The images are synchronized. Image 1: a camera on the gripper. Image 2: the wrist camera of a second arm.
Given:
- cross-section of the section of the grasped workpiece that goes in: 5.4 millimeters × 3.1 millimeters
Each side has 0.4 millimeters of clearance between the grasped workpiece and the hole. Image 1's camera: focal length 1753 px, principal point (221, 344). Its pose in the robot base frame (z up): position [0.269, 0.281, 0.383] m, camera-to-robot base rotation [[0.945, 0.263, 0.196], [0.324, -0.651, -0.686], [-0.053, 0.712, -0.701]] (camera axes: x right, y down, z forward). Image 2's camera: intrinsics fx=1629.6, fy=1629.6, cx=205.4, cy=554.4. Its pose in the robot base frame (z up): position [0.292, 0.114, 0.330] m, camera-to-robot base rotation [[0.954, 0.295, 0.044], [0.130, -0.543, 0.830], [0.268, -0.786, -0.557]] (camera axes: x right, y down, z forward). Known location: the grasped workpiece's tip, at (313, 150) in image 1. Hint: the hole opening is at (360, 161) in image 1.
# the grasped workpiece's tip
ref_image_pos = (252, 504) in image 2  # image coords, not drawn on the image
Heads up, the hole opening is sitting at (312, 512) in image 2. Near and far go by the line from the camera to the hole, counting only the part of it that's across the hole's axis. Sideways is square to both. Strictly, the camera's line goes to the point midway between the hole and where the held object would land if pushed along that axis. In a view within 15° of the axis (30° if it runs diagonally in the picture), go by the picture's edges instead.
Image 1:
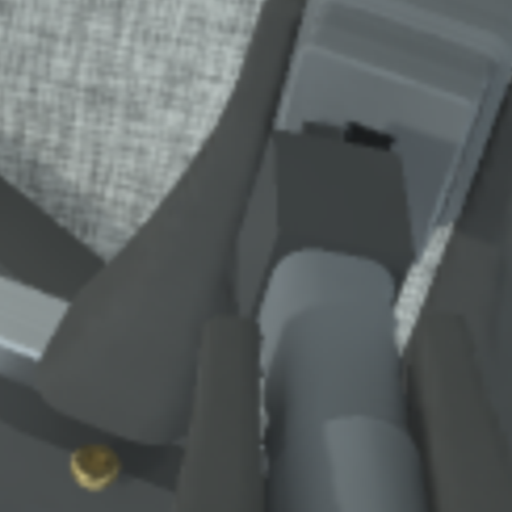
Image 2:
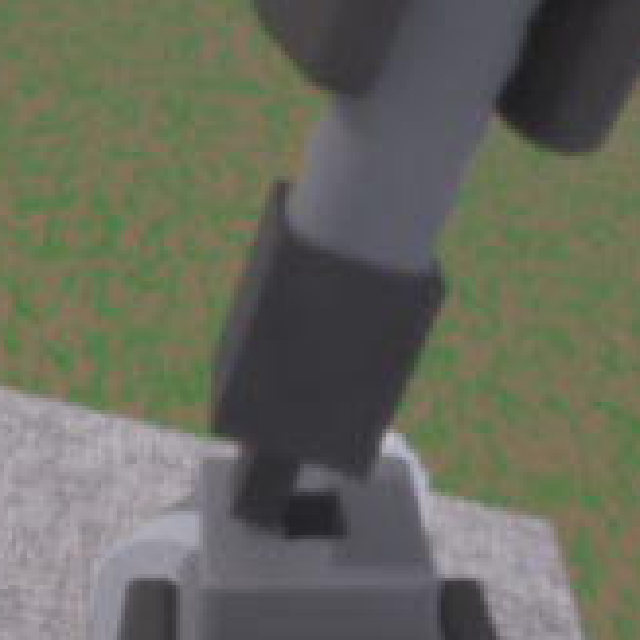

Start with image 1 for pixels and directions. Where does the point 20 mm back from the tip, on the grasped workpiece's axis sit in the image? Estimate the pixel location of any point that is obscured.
(326, 318)
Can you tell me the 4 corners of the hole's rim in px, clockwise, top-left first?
(347, 121), (394, 138), (374, 201), (328, 184)
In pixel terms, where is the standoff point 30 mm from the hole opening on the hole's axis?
(248, 397)
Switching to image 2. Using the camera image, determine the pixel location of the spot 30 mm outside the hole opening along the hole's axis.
(329, 20)
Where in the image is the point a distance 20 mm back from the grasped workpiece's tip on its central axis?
(367, 207)
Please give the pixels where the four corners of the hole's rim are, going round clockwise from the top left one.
(278, 489), (338, 488), (347, 537), (284, 537)
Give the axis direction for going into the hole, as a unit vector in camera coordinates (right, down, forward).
[0.00, 0.86, 0.52]
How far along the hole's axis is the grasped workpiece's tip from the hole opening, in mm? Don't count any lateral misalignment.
0.7 mm
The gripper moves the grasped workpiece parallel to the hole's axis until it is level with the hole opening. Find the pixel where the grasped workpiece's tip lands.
(252, 513)
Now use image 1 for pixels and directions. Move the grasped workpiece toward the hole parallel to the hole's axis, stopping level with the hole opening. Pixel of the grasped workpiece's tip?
(315, 146)
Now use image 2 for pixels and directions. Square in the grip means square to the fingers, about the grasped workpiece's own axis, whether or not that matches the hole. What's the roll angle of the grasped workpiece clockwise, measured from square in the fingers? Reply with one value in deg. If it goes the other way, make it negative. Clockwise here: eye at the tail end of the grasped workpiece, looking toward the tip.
15
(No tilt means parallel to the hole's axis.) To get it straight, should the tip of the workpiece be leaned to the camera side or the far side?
Lean it 2° to the far side.
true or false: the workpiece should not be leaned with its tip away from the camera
false
